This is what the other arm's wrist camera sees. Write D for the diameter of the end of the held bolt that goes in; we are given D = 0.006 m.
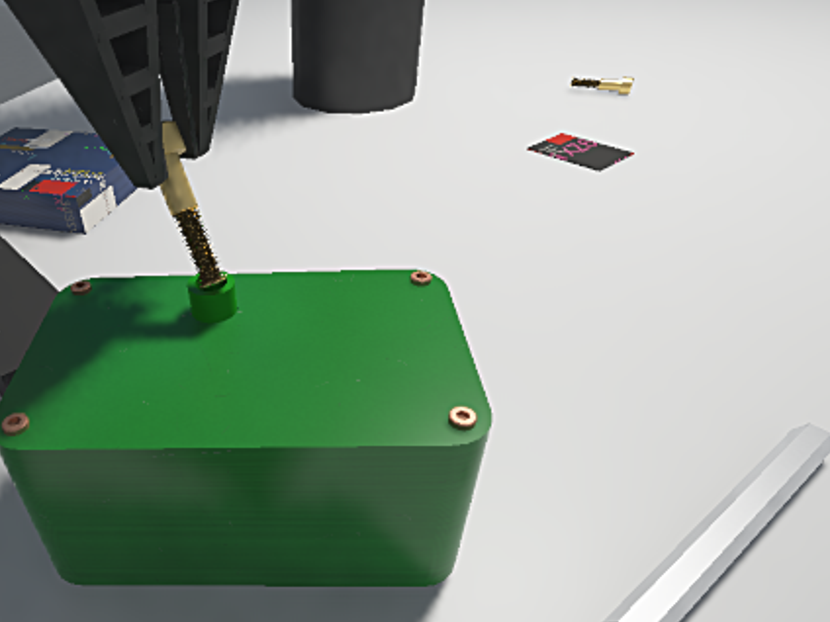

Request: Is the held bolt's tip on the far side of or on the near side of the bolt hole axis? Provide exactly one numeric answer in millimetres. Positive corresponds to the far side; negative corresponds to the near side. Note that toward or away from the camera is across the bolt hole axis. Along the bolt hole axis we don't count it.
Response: -3.1

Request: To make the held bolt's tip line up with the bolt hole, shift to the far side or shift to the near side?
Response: Far side

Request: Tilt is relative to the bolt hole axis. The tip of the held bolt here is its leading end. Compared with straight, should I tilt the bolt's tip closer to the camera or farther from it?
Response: Farther from the camera.

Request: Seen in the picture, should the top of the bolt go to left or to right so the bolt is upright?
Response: right

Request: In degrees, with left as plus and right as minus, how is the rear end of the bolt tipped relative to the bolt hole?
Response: +15°

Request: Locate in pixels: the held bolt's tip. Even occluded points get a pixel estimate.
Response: (213, 283)

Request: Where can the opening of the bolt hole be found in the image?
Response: (210, 282)

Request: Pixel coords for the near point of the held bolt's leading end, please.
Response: (212, 284)

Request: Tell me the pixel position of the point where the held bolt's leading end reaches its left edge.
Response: (200, 288)

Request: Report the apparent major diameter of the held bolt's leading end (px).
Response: 28

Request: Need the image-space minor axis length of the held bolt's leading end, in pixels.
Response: 1

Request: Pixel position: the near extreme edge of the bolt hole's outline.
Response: (211, 291)

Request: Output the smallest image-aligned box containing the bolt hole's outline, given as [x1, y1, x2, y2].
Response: [194, 273, 227, 291]

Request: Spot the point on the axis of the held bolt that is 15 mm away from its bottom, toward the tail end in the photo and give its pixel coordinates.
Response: (185, 212)

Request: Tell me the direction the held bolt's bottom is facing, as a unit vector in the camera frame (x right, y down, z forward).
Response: [0.36, 0.91, 0.21]

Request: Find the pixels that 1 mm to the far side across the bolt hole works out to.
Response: 2.5

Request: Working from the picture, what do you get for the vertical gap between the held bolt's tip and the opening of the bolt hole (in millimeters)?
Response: 1.6

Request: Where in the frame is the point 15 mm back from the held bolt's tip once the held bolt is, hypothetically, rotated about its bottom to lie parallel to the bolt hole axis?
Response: (205, 214)

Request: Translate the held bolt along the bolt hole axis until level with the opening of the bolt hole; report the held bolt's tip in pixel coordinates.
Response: (214, 289)

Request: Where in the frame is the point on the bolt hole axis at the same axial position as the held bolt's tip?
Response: (209, 275)

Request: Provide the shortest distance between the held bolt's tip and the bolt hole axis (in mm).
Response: 3.1
